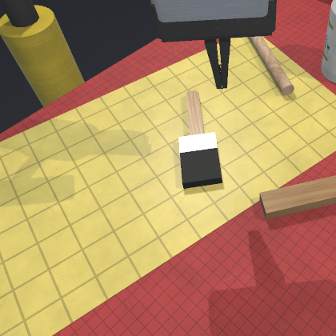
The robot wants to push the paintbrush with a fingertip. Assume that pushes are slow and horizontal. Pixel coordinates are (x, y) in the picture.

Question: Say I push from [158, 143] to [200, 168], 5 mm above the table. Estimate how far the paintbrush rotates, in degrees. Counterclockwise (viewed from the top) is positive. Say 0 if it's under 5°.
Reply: 18
